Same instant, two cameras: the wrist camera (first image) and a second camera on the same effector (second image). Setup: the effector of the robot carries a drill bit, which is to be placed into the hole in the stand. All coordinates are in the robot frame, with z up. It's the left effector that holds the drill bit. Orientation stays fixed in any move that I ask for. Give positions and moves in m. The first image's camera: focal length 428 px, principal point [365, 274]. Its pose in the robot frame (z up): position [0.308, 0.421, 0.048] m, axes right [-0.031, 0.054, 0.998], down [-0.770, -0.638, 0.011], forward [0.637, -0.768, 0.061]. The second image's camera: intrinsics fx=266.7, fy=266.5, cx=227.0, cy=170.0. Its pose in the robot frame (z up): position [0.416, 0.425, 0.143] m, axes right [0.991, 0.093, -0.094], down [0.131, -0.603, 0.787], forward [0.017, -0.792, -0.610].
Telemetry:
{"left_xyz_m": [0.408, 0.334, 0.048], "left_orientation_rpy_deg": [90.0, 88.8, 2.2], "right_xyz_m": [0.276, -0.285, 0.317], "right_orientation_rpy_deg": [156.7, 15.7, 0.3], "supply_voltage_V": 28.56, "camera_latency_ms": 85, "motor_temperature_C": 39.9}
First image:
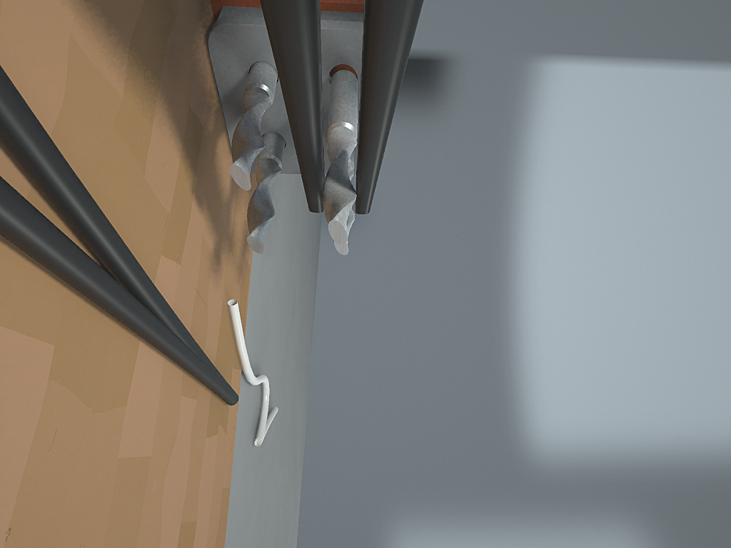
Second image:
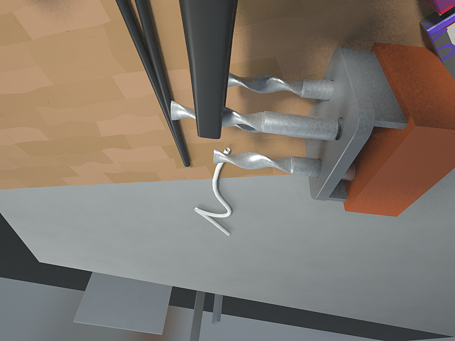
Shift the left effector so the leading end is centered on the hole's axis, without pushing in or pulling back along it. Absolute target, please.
[0.408, 0.335, 0.047]
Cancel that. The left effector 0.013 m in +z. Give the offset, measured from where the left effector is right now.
[0.000, 0.000, 0.013]
